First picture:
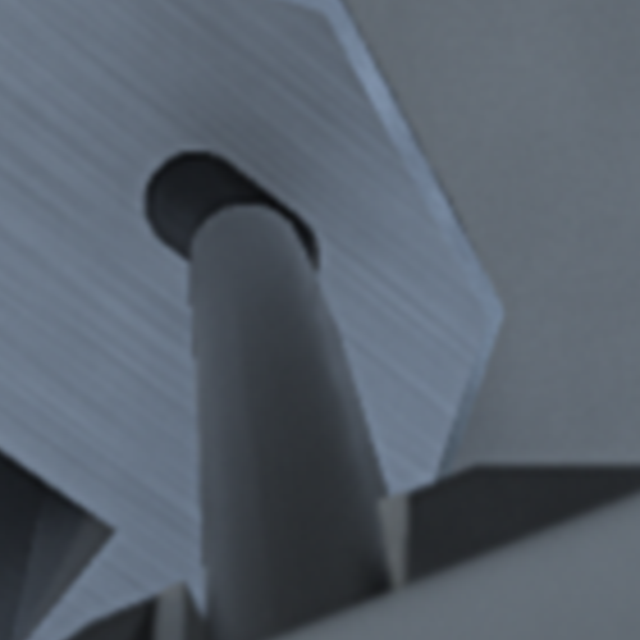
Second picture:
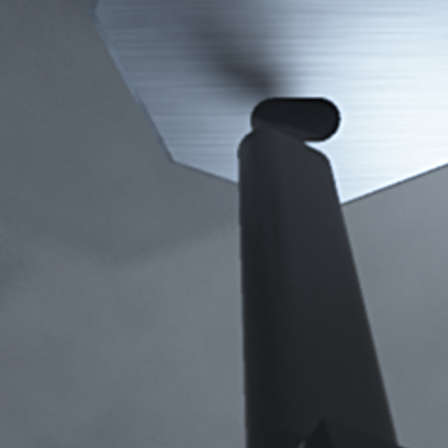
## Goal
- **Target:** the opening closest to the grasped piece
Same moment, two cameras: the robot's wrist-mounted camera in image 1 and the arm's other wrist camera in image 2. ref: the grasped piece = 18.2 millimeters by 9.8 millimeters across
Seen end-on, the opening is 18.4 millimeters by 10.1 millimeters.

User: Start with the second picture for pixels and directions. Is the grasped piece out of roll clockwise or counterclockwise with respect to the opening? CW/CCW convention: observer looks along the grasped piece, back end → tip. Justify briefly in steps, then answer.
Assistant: Across its tip, its midline runs from [240, 141] to [327, 181]
Matched to the opening, that would run from [235, 162] to [334, 161]
So it's rolled about 28° clockwise
Answer: Clockwise

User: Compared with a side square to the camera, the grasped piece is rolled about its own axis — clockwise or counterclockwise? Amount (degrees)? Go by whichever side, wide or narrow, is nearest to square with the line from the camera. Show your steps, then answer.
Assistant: Across its tip, its midline runs from [240, 141] to [327, 181]
Square to the camera, that would run from [236, 168] to [334, 155]
So it's rolled about 36° clockwise
Answer: Clockwise, 36 degrees

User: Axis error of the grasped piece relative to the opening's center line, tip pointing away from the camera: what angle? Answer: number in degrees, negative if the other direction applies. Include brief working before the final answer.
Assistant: If it were straight, the grasped piece would be seen about 26° from end-on
It's seen about 28° from end-on
Its back end leans 28 - 26 = 2° farther from the camera, so its tip points closer to the camera
Answer: -2
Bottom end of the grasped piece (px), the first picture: [266, 305]
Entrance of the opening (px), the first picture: [232, 230]
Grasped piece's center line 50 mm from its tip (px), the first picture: [304, 507]
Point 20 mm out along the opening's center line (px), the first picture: [234, 288]
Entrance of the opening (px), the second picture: [295, 120]
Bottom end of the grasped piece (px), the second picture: [285, 161]
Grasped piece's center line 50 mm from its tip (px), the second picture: [310, 346]
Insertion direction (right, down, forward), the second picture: [-0.08, -0.48, 0.87]
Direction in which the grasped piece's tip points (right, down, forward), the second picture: [-0.08, -0.51, 0.85]
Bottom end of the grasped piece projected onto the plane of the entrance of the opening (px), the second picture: [279, 121]
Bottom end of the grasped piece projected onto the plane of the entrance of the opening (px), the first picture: [261, 250]

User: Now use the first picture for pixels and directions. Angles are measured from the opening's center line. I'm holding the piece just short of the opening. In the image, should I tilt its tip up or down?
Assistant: Up

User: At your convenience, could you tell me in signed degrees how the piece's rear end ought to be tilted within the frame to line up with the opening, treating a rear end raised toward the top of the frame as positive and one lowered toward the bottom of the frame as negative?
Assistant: -2°
